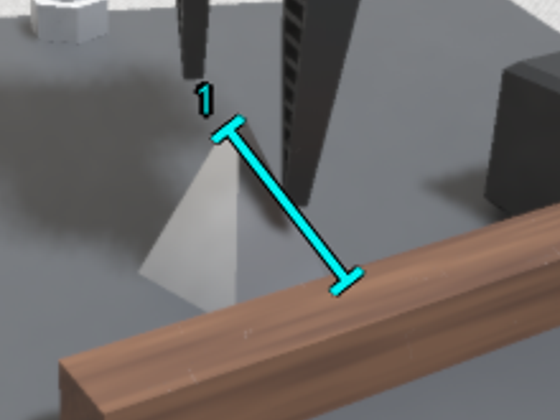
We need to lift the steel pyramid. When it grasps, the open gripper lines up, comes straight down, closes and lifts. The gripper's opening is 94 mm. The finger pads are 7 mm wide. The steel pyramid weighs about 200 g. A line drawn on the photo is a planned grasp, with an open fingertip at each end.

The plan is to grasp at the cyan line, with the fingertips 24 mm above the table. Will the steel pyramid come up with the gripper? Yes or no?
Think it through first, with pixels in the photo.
Open fingertips: (228, 129) and (346, 281)
Way in: clear.
The fingers overlap it by 8 mm from their tips.
They meet a corner or a slope.
That's too steep for friction to hold.
Answer: No
